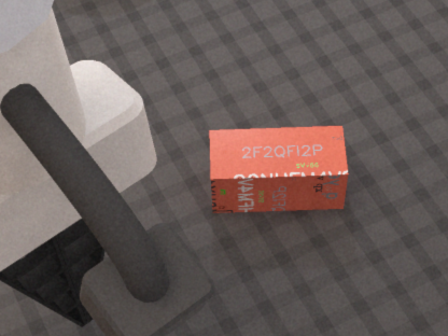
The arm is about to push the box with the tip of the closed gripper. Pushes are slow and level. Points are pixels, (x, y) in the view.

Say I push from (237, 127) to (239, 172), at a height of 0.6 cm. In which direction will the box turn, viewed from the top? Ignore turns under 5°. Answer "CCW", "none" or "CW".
CCW

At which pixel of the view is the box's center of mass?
(277, 169)

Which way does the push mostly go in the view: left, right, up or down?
down
